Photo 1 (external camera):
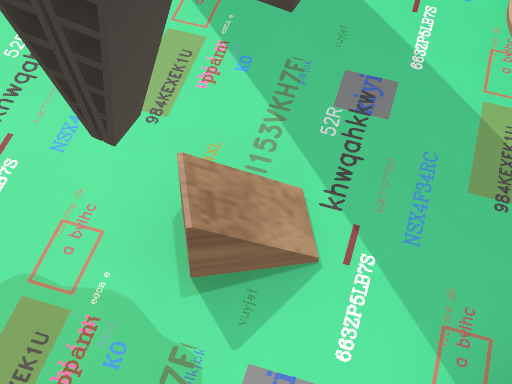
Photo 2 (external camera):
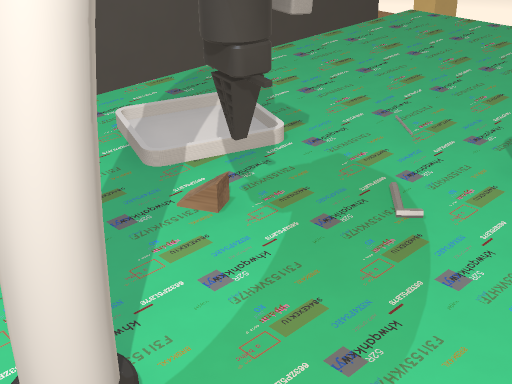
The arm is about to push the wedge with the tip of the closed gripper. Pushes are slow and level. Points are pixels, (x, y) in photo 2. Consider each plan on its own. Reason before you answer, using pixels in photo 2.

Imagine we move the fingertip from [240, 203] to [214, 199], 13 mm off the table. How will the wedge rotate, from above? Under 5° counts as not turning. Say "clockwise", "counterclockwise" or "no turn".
Center of mass: [208, 194]
Looking along the push, its line passes 11 mm left of the center of mass.
Pushing on the left turns it clockwise.
Answer: clockwise

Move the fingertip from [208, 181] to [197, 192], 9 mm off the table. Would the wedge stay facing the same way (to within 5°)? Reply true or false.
Center of mass: [208, 194]
Looking along the push, its line passes 15 mm right of the center of mass.
Pushing on the right turns it counterclockwise.
Answer: false

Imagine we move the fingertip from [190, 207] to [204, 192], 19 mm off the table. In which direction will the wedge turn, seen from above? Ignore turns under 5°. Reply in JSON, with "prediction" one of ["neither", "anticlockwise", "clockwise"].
Center of mass: [208, 194]
The line of the push goes through the center of mass.
That leaves almost no lever to turn it.
Answer: {"prediction": "neither"}

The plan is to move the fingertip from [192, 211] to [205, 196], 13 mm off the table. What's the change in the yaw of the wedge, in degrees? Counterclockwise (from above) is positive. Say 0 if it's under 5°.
Center of mass: [208, 194]
The line of the push goes through the center of mass.
That leaves almost no lever to turn it.
Answer: 0

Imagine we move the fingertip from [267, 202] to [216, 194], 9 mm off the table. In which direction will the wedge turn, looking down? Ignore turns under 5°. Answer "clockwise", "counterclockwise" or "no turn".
Center of mass: [208, 194]
Looking along the push, its line passes 7 mm right of the center of mass.
Pushing on the right turns it counterclockwise.
Answer: counterclockwise

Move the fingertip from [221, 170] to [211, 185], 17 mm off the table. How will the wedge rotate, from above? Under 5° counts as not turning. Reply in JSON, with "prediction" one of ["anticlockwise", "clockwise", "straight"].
Center of mass: [208, 194]
The line of the push goes through the center of mass.
That leaves almost no lever to turn it.
Answer: {"prediction": "straight"}
